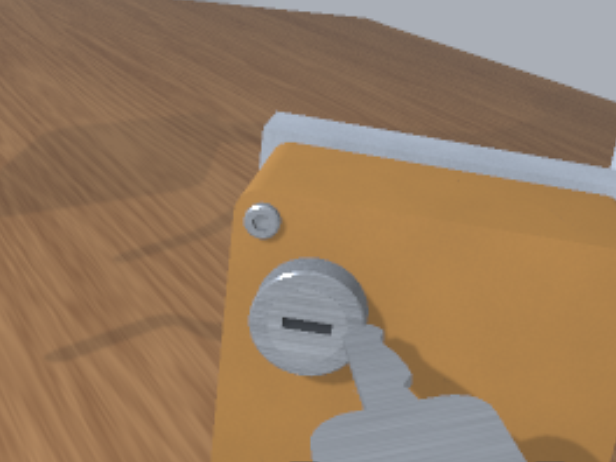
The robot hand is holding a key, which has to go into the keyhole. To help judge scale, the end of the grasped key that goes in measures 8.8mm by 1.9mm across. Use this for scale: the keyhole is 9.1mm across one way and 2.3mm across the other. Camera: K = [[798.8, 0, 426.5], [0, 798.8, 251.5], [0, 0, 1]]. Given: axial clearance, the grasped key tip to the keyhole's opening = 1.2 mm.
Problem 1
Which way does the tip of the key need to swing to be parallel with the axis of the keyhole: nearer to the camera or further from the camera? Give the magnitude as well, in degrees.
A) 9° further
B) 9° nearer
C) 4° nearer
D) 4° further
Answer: C

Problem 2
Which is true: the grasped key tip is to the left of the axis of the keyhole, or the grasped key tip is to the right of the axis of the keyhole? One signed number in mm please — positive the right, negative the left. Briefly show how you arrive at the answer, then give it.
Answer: Tip at (364, 329), keyhole at (307, 326)
Gap along the axis ≈ 1.2 mm
Pushed straight in, it lands at (364, 326)
Its miss has a component of 56.2 px to the right
Scale that way ≈ 5.48 px/mm
Offset = 56.2 / 5.48 = 10.3 mm
Answer: 10.3

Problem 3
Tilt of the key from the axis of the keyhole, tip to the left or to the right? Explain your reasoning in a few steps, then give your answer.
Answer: Tip at (364, 329)
30 mm back along its center line: (399, 419)
If it were straight, that would be at (349, 423)
The difference has a component of 48.1 px to the right
At about 6.76 px/mm, that's 48.1 / 6.76 = 7.1 mm
Its back end leans asin(7.1 / 30) = 14° that way, so its tip points to the left
Answer: left

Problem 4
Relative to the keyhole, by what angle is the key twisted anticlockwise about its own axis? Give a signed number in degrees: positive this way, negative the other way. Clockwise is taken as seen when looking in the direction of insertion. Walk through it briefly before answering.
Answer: Across its tip, its midline runs from (356, 331) to (371, 328)
Matched to the keyhole, that would run from (356, 329) to (371, 330)
So it's rolled about 13° anticlockwise
Answer: 13

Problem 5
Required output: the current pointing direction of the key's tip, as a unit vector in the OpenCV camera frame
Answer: [-0.25, -0.35, 0.90]
